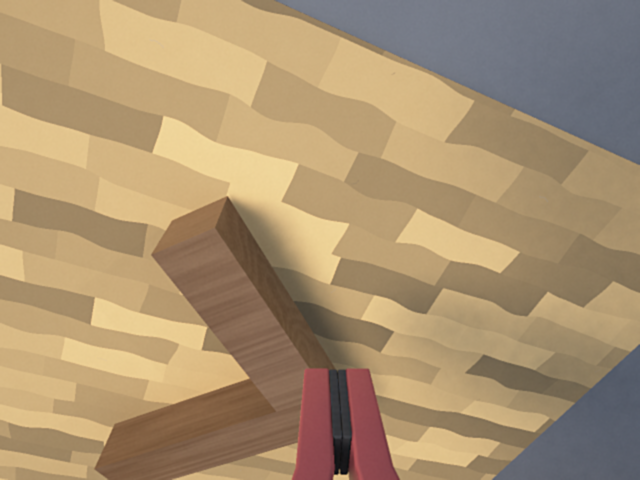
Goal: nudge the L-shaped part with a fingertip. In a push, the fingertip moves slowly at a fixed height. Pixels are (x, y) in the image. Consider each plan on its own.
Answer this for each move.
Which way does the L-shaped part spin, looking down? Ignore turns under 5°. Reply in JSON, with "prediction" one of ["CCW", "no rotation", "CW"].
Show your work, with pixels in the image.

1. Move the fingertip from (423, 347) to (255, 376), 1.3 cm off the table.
Center of mass: (234, 383)
Looking along the push, its line passes 0.2 cm right of the center of mass.
That leaves almost no lever to turn it.
Answer: {"prediction": "no rotation"}

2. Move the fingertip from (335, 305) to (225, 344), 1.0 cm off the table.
Center of mass: (234, 383)
Looking along the push, its line passes 2.2 cm right of the center of mass.
Pushing on the right turns it counterclockwise.
Answer: {"prediction": "CCW"}

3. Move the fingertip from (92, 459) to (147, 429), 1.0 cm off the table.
Center of mass: (234, 383)
Looking along the push, its line passes 0.1 cm right of the center of mass.
That leaves almost no lever to turn it.
Answer: {"prediction": "no rotation"}

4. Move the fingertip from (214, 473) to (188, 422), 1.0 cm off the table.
Center of mass: (234, 383)
Looking along the push, its line passes 3.3 cm left of the center of mass.
Pushing on the left turns it clockwise.
Answer: {"prediction": "CW"}

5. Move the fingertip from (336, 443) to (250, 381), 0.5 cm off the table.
Center of mass: (234, 383)
Looking along the push, its line passes 0.1 cm left of the center of mass.
That leaves almost no lever to turn it.
Answer: {"prediction": "no rotation"}
